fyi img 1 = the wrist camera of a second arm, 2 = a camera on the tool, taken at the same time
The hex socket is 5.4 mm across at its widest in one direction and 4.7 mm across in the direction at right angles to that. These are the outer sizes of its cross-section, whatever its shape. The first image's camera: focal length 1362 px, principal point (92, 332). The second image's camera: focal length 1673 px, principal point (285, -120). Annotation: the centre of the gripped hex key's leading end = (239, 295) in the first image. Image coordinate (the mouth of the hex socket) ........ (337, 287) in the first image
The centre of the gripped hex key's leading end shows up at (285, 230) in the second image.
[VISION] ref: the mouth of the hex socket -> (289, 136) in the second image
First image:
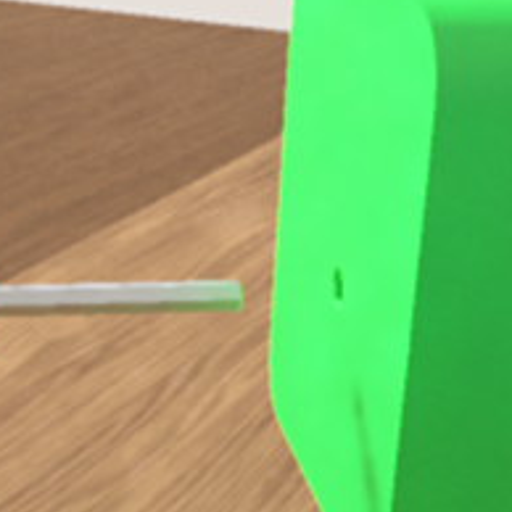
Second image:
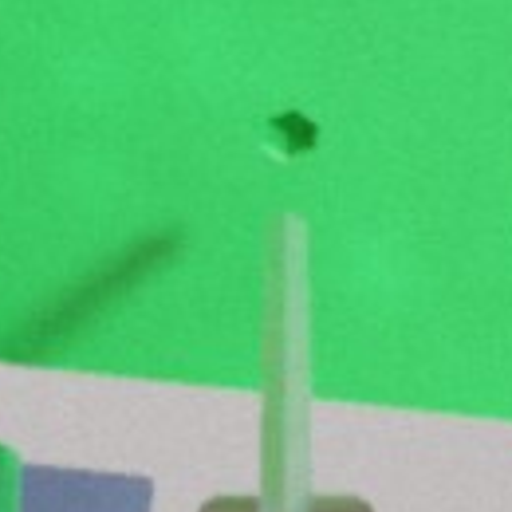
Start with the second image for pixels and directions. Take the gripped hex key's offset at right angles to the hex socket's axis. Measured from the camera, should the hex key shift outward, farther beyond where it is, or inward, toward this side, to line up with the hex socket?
Inward
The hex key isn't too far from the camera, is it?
Yes, it is.
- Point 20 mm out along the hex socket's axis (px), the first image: (199, 291)
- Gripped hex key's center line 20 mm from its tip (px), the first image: (99, 299)
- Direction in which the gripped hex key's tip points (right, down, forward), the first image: [1.00, -0.03, 0.09]
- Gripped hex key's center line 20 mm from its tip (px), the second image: (285, 364)
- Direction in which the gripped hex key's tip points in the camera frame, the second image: [0.00, -0.36, 0.93]
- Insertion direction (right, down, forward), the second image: [0.00, -0.36, 0.93]
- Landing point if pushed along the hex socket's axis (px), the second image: (285, 150)
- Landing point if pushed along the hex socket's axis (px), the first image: (340, 293)
